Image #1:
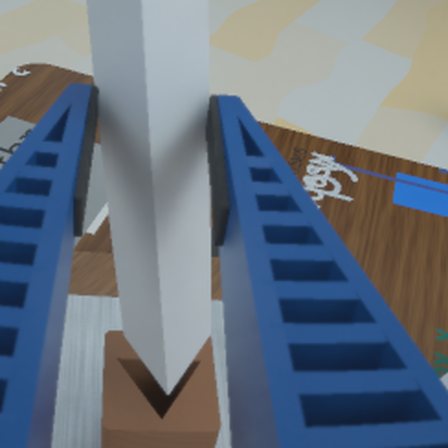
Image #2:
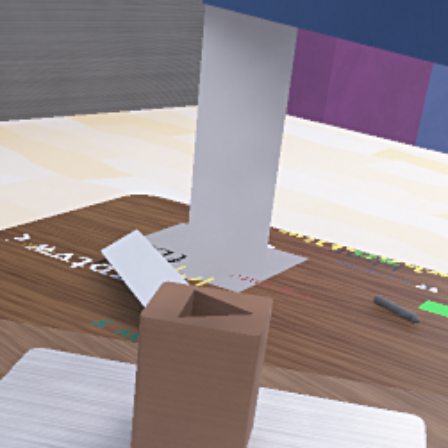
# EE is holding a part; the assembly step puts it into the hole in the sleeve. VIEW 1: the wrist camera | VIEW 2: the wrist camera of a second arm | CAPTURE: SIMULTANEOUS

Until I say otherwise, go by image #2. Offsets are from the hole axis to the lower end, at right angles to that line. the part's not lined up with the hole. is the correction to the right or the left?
to the left
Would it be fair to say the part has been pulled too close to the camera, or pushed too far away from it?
pushed
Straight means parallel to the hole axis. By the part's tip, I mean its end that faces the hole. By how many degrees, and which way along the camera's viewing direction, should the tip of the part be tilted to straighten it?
7° toward the camera
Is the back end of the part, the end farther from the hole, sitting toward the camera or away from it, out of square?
Toward the camera
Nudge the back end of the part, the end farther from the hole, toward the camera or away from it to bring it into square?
Away from it
